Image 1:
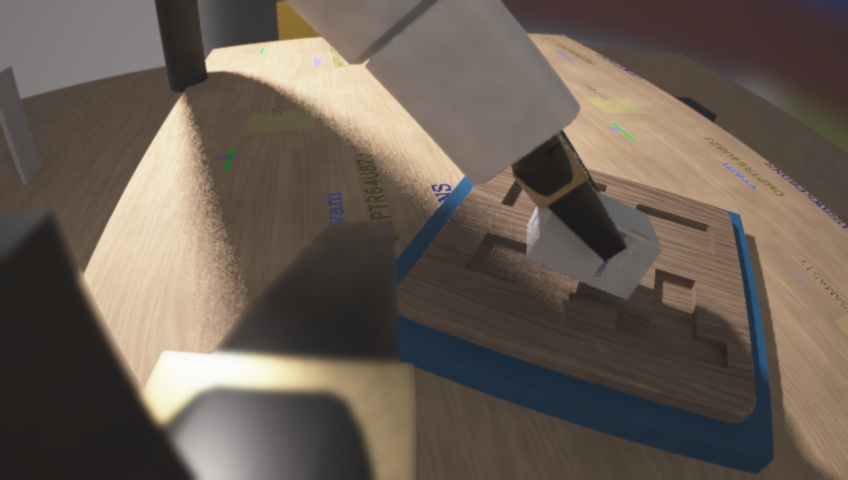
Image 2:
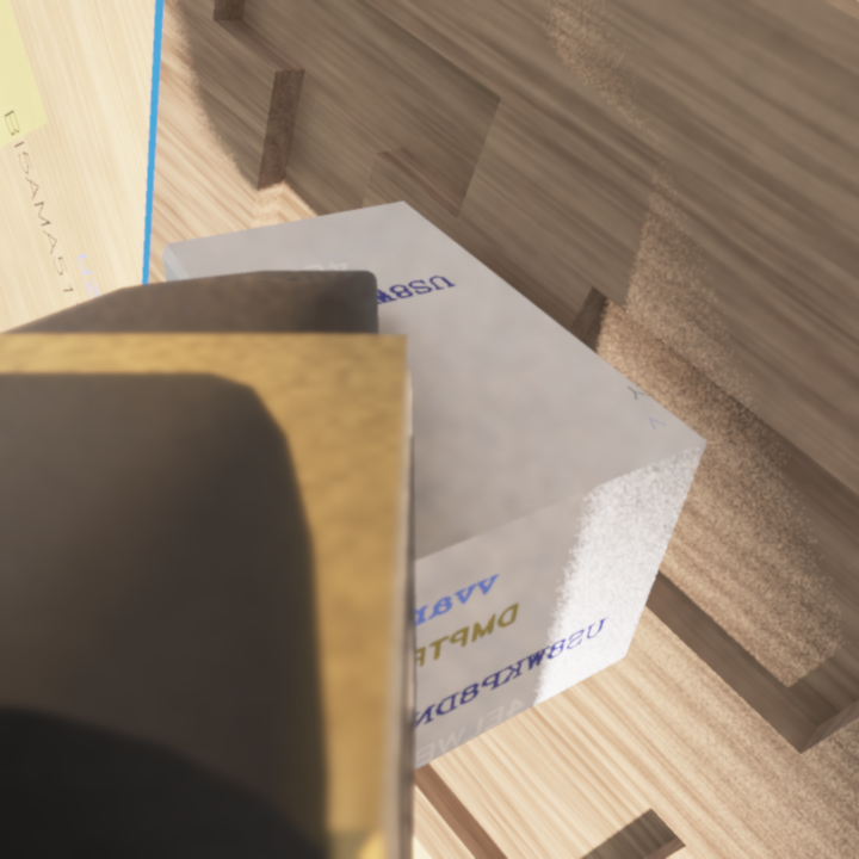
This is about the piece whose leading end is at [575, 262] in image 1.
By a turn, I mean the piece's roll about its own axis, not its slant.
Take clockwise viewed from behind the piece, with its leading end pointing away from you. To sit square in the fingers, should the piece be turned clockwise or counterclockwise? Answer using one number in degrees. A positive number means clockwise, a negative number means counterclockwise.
-7
